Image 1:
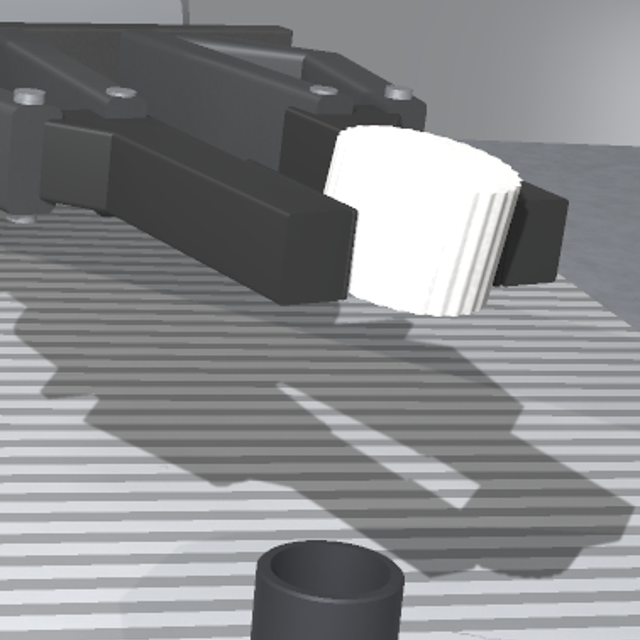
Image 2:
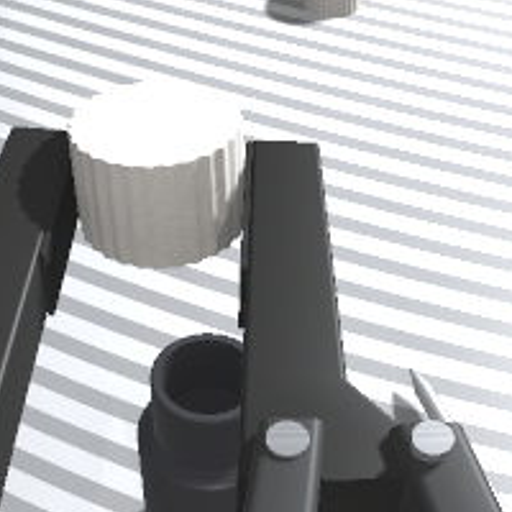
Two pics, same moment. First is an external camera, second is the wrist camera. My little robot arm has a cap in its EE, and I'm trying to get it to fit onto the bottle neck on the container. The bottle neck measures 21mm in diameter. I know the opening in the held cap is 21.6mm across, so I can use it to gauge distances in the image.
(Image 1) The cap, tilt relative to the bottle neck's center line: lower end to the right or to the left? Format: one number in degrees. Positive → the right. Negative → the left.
-9
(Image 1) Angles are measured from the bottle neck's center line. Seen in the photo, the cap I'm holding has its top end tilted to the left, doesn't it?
No
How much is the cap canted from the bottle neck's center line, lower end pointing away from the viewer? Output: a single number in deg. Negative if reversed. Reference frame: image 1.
+5
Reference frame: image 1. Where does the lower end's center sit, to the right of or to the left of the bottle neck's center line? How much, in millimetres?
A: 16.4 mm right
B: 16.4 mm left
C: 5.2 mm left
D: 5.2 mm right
D
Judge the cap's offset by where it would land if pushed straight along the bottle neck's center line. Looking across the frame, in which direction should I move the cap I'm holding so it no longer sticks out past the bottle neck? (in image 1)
To the left.
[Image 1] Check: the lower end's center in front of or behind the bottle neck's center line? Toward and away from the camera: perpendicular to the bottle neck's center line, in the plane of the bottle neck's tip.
behind
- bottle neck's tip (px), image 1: (330, 568)
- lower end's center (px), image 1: (397, 277)
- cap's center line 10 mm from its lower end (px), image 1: (416, 209)
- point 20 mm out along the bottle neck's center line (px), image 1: (343, 435)
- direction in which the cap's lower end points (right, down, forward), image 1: [-0.22, 0.90, 0.39]
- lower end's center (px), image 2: (163, 217)
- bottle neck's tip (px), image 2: (208, 376)
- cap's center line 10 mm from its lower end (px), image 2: (158, 163)
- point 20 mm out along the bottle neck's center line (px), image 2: (208, 308)
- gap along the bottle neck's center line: 41.9 mm
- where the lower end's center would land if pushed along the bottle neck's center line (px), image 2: (170, 375)
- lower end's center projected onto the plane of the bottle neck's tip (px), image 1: (368, 560)
